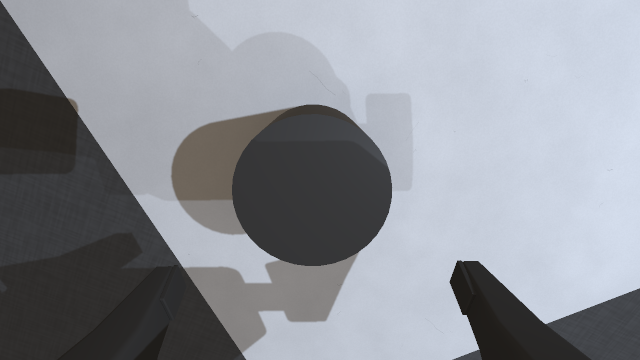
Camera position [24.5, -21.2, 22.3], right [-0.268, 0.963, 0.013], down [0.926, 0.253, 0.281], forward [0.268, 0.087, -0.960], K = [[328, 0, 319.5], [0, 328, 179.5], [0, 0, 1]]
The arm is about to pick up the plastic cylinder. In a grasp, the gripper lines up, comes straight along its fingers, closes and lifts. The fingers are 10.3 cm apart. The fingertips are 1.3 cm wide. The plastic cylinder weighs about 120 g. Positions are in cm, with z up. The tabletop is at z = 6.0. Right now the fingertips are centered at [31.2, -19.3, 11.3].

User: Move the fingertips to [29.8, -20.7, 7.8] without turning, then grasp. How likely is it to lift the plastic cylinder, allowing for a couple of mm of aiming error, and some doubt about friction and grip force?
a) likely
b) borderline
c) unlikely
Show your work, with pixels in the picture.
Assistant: Open fingertips: [184, 200] and [405, 197]
Their height above the table: 1.8 cm
Way in: clear.
The fingers overlap it by 3.8 cm from their tips.
Width at the pads: 5.2 cm
Once gripped, the pads press on it about 20° from head-on.
Weight: about 120 g
Center of mass: [312, 175]
The pads can hold that.
Answer: a
